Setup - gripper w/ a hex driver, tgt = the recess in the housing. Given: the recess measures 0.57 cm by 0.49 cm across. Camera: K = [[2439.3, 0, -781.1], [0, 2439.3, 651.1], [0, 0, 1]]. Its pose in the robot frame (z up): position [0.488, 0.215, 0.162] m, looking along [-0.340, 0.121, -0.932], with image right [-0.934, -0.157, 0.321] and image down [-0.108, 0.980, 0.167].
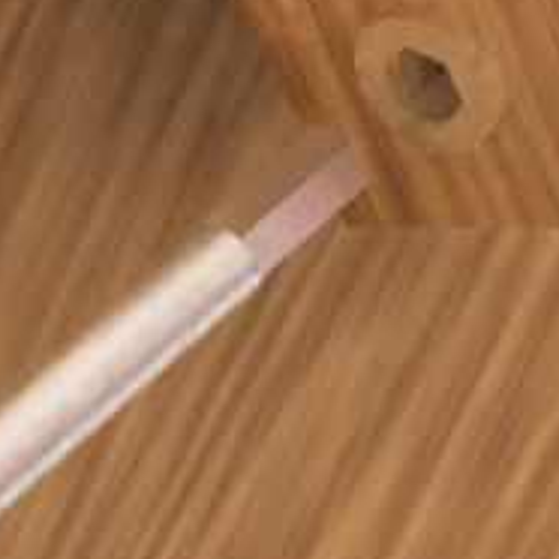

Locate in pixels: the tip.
(338, 156)
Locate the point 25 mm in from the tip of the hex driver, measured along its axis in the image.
(41, 415)
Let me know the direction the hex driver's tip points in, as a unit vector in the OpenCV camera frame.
[0.76, -0.63, 0.15]
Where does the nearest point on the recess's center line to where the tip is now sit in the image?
(343, 150)
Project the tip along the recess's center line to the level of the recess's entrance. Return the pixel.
(416, 93)
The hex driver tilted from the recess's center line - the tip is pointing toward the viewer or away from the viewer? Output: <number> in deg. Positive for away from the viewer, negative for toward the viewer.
-1
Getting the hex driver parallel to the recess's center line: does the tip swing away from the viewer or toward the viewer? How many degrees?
away, 1°
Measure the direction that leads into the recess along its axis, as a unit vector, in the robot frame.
[-0.72, -0.69, 0.00]
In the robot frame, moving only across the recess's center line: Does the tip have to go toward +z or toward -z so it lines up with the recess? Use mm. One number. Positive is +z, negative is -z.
0.6
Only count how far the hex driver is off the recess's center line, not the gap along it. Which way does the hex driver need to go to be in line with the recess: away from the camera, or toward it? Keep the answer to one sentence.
It needs to go toward the camera.
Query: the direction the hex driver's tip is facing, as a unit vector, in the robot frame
[-0.69, -0.72, 0.00]
